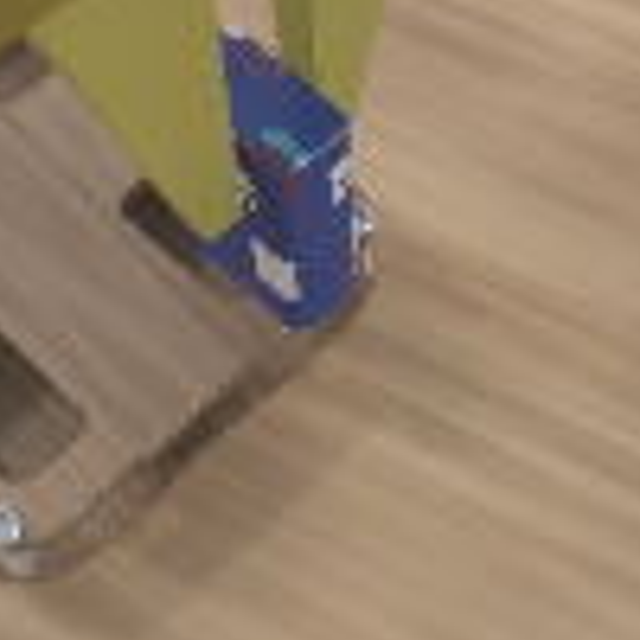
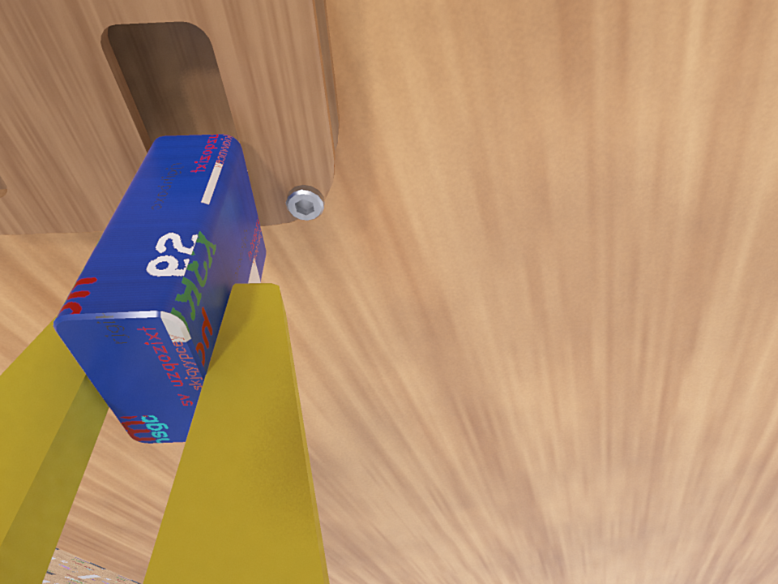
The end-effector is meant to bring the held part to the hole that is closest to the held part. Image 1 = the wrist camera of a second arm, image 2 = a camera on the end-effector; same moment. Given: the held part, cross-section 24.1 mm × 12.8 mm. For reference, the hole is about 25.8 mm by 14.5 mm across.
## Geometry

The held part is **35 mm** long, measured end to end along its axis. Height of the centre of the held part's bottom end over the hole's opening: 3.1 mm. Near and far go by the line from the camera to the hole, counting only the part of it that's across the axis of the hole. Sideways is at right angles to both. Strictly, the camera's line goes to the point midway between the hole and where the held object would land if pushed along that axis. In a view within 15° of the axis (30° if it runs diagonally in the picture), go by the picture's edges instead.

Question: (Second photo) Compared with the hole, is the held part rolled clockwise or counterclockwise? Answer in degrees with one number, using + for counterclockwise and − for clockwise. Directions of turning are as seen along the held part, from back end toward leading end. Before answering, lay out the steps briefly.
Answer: Across its leading end, its midline runs from (177, 204) to (252, 202)
Matched to the hole, that would run from (177, 205) to (252, 201)
So it's rolled about 2° clockwise
Answer: -2

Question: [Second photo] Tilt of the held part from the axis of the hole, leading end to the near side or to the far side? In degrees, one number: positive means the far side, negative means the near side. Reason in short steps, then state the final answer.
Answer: If it were straight, the held part would be seen about 41° from end-on
It's seen about 38° from end-on
Its back end leans 41 - 38 = 3° to the near side, so its leading end points to the far side
Answer: 3

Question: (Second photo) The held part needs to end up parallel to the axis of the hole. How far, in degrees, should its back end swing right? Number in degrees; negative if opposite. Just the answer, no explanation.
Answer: 0

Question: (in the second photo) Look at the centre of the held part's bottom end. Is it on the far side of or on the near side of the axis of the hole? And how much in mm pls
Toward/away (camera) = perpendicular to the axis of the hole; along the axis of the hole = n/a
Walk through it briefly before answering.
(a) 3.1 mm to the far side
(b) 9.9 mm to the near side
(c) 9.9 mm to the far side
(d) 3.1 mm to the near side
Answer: The second photo: leading end at (215, 203), hole at (181, 117)
The first photo: leading end at (274, 260), hole at (205, 225)
Let g be the gap along the axis, d the offset away from the second photo's camera, and s the offset to the right in the second photo
s ≈ 8.9 mm
In the second photo it looks 9.2 mm out along the axis: 0.57 g + 0.82 d - 0.08 s = 9.2
In the first photo it looks -6.7 mm out along the axis: 0.56 g - 0.83 d - 0.03 s = -6.7
Solving: g = 3.2 mm, d = 9.9 mm
Answer: c
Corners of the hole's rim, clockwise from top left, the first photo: (109, 204), (182, 146), (302, 246), (229, 309)
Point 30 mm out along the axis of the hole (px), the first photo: (177, 98)
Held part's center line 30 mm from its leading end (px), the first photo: (255, 123)
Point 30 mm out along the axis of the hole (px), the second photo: (106, 261)
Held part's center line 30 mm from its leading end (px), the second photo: (164, 352)
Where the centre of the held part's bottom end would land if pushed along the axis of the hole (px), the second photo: (219, 191)
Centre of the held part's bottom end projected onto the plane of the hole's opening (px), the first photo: (276, 271)
